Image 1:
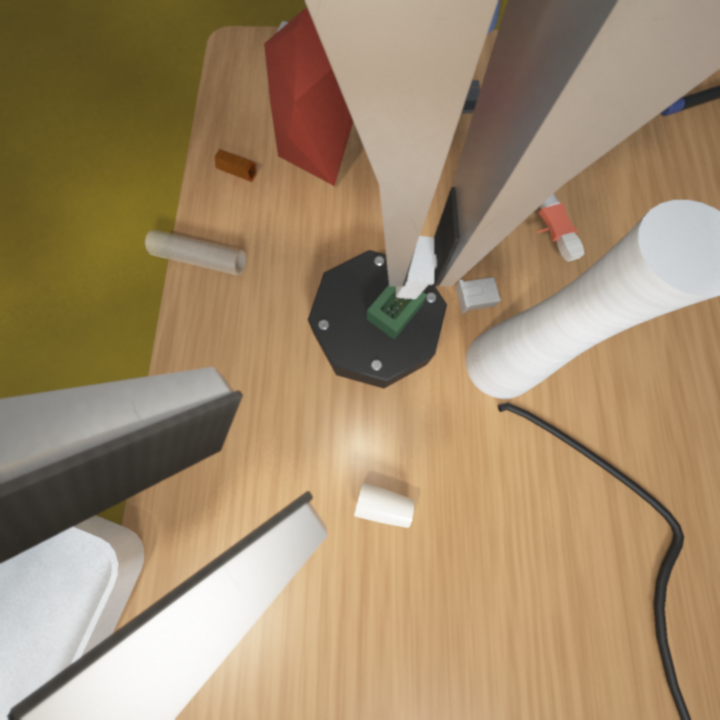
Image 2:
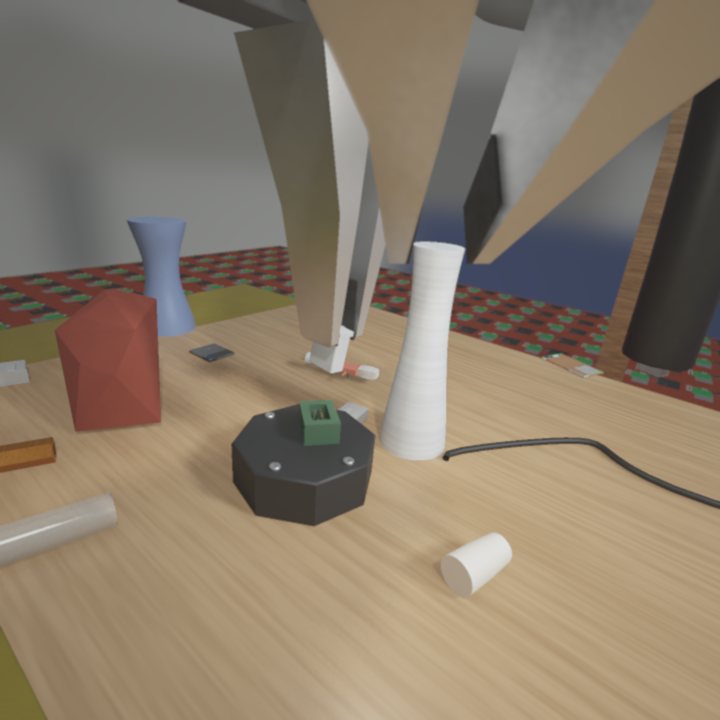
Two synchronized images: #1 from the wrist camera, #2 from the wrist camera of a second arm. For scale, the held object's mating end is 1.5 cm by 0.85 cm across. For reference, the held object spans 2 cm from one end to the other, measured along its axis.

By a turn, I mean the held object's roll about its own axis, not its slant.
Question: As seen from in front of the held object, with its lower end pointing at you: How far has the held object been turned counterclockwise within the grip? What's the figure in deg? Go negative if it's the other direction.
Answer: 2
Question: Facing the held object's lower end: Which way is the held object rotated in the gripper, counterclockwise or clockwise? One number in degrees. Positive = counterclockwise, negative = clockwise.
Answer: 2
